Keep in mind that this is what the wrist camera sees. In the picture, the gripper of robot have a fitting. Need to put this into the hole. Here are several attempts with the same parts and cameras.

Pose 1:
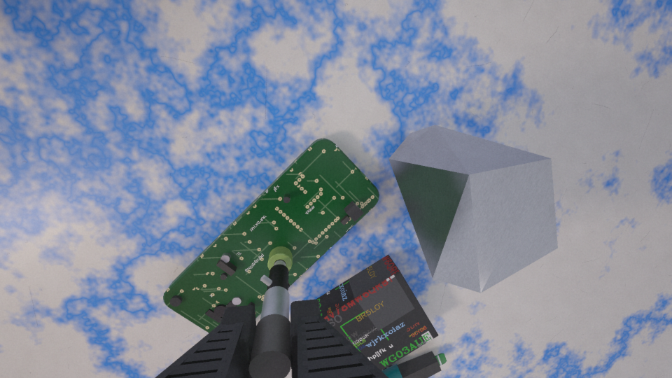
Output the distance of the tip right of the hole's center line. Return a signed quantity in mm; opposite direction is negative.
0.0
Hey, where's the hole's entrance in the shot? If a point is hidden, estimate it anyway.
[279, 264]
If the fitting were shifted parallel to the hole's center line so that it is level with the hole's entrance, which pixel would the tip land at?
[279, 264]

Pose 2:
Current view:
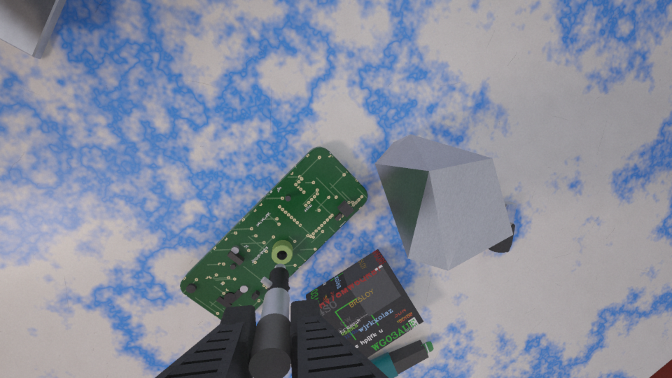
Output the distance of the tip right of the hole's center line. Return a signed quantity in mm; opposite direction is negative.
-0.3
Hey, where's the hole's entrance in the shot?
[282, 255]
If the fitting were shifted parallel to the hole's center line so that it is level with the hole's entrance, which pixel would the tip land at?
[281, 250]

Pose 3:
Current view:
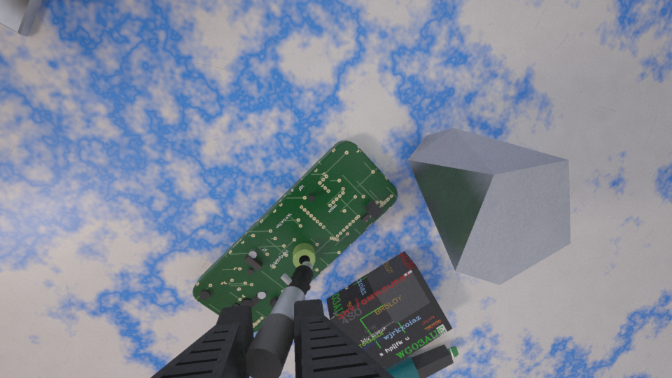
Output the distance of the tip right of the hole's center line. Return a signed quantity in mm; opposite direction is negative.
1.2
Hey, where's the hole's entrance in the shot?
[304, 260]
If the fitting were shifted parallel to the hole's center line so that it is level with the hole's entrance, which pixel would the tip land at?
[306, 258]

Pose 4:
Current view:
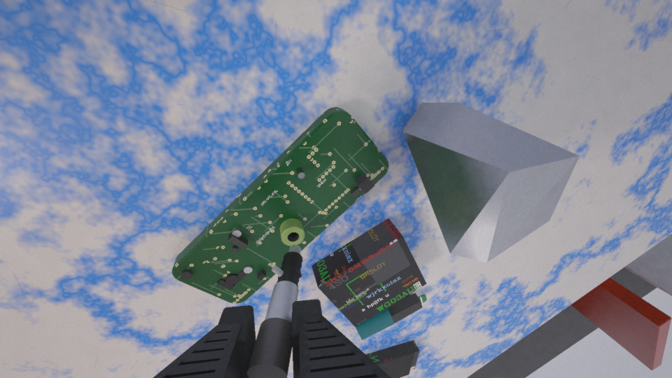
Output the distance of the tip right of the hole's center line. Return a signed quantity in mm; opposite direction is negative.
-0.4
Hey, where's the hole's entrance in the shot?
[293, 237]
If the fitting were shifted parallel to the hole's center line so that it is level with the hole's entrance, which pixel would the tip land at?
[293, 240]

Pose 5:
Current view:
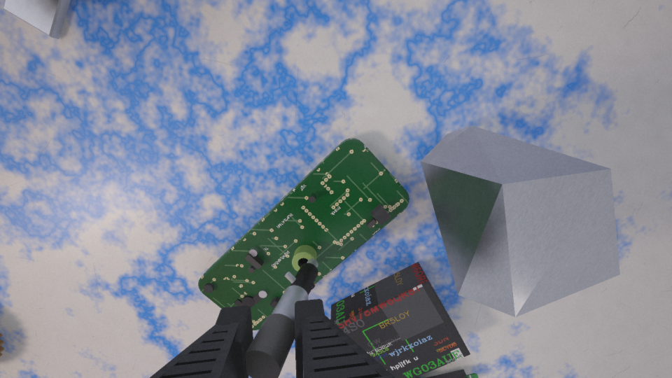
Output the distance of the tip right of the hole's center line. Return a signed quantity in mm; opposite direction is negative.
4.6
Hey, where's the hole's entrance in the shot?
[303, 263]
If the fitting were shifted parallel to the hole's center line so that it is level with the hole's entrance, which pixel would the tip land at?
[313, 262]

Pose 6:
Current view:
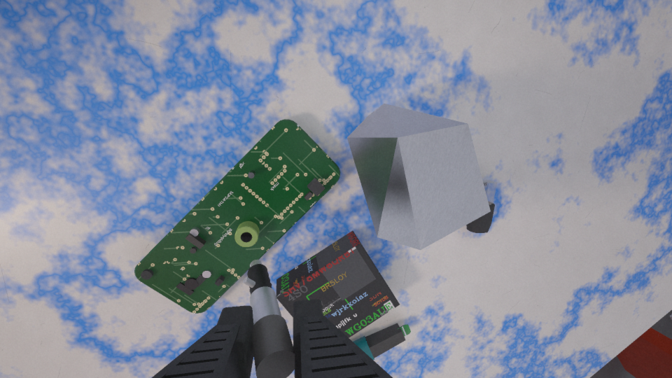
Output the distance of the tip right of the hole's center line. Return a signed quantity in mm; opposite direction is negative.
7.7
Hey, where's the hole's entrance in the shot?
[246, 237]
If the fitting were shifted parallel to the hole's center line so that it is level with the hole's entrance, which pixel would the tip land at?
[258, 249]

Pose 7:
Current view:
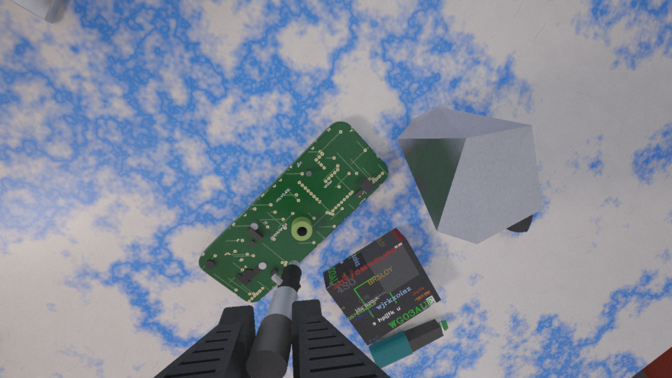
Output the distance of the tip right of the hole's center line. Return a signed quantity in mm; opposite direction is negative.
-4.8
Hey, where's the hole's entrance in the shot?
[302, 231]
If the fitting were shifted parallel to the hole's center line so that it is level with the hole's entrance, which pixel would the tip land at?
[294, 246]

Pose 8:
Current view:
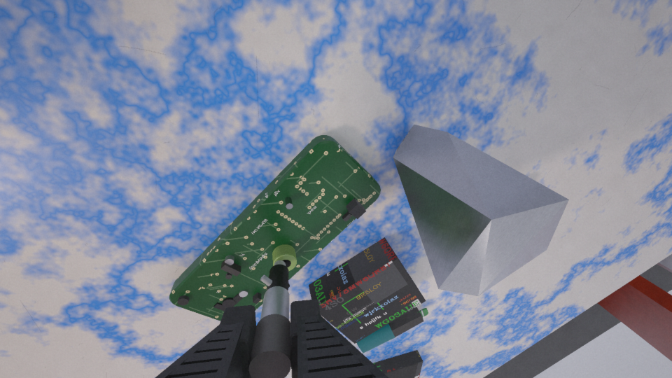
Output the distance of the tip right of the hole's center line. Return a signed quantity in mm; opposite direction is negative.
-2.7
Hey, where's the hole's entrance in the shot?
[285, 264]
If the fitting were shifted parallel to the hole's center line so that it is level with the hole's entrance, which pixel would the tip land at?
[279, 262]
